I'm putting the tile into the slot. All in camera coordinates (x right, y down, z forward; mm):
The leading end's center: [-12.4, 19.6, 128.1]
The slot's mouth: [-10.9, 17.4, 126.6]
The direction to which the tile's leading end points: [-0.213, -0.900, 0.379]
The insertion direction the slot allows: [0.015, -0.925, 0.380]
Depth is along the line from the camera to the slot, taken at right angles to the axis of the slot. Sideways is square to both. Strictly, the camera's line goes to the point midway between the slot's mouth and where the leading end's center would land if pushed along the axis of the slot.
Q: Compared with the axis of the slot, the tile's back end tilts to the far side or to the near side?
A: near side

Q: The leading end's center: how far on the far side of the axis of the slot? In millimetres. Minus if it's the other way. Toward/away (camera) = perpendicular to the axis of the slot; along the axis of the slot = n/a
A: +2.4

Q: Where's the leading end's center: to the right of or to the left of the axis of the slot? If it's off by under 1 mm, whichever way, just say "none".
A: left

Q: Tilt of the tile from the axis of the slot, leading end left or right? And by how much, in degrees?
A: 13 deg left
